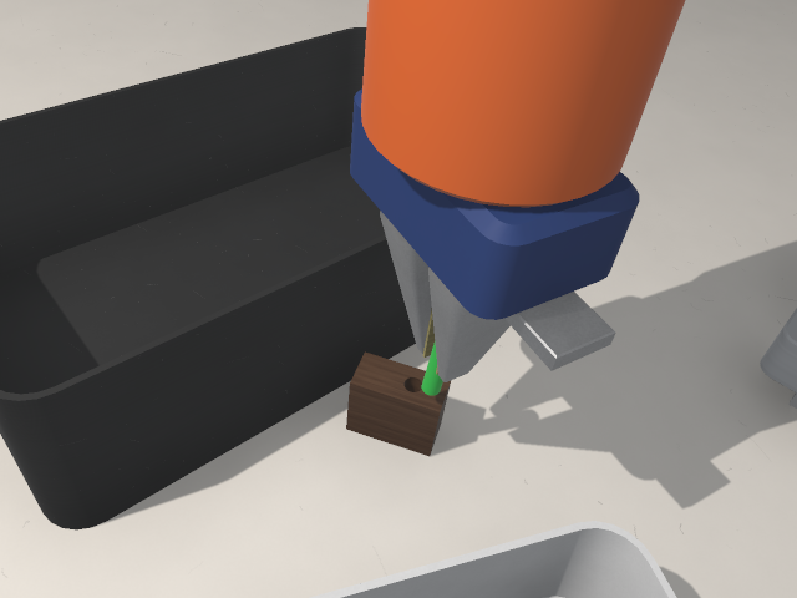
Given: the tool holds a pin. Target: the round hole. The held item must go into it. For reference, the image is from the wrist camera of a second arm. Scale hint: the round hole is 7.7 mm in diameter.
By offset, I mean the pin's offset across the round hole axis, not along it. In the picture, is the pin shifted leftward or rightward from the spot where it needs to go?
It's shifted rightward.
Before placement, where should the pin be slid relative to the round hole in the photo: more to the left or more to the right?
It should be slid more to the left.
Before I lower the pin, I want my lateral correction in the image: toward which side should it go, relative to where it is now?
The left.
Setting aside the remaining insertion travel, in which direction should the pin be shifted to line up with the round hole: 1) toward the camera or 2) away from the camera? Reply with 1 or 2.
2
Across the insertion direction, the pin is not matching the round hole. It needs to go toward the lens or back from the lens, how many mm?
Back from the lens, 7.9 mm.
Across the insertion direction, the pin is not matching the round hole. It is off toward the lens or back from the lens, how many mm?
Toward the lens, 7.9 mm.
